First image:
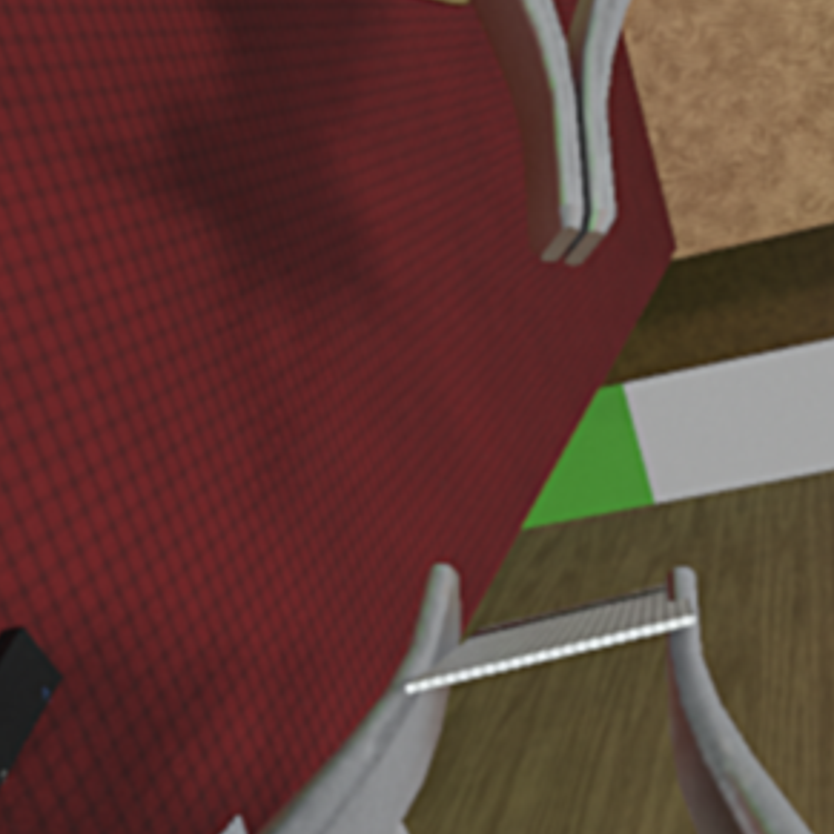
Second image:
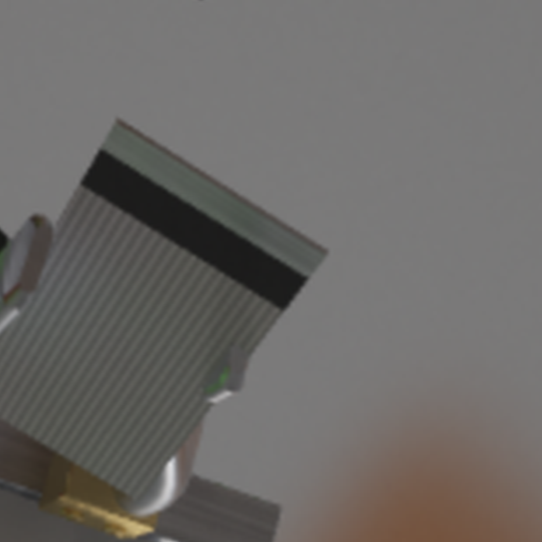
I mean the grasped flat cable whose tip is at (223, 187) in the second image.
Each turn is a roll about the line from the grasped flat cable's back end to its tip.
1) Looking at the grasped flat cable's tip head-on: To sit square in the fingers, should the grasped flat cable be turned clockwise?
no
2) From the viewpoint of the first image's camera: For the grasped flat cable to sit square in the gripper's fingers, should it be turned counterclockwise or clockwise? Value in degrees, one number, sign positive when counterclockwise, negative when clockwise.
-14
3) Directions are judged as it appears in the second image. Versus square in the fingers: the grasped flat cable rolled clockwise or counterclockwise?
clockwise
